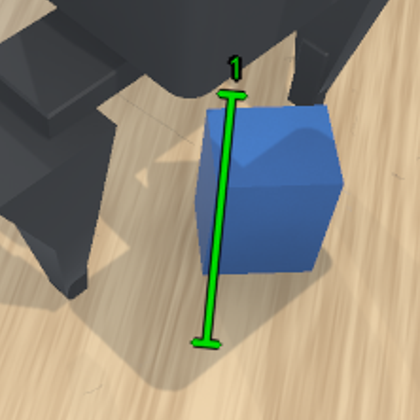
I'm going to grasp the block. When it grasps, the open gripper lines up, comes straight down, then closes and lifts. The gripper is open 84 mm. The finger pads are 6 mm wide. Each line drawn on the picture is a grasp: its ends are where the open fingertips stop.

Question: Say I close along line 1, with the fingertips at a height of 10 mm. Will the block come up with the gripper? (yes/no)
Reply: yes
